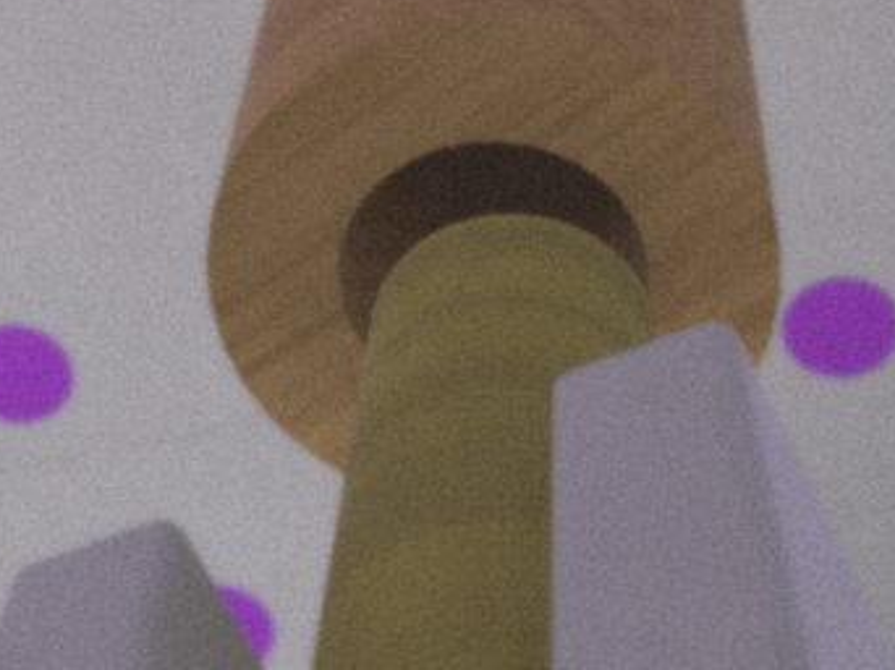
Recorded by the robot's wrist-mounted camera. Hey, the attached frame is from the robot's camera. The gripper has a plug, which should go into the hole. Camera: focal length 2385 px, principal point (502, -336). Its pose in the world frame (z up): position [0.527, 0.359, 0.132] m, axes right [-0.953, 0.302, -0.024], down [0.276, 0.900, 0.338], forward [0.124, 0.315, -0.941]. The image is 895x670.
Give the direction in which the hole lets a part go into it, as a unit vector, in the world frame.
[0.00, 0.00, -1.00]
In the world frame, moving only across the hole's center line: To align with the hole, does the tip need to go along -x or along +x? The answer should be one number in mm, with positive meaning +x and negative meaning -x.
1.0
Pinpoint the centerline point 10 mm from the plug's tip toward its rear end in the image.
(507, 498)
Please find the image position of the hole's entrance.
(493, 277)
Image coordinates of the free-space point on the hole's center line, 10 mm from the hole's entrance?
(486, 424)
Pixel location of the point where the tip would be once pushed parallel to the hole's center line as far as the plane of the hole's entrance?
(515, 270)
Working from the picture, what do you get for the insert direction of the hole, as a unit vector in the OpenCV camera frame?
[0.02, -0.34, 0.94]
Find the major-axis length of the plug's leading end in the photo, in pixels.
284
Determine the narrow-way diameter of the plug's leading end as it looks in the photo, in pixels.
239
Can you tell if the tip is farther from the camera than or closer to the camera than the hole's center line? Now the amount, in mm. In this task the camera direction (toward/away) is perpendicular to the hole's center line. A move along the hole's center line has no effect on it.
0.4 mm closer
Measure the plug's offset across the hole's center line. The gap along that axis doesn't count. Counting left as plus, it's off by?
-0.9 mm
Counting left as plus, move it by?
0.9 mm
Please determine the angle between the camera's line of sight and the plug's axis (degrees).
36
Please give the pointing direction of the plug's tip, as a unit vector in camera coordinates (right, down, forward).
[0.02, -0.34, 0.94]
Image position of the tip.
(512, 336)
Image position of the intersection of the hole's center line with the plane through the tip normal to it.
(490, 344)
